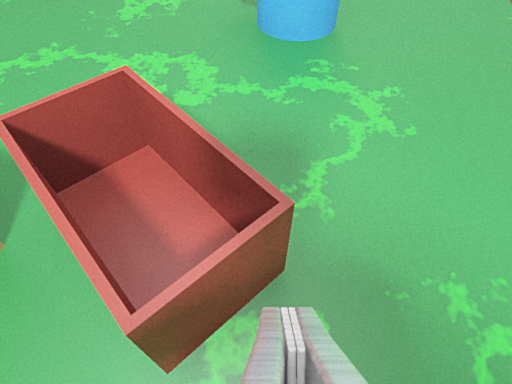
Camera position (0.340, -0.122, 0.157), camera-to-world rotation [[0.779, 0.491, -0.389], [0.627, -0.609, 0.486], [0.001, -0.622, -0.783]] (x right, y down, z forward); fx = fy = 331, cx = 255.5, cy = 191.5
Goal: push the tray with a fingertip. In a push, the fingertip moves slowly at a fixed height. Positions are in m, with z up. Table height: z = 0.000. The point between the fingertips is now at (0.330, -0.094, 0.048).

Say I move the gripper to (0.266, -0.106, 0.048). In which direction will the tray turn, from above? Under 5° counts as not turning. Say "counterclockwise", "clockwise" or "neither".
clockwise

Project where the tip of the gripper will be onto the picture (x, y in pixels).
(126, 250)

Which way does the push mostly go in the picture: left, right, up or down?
left
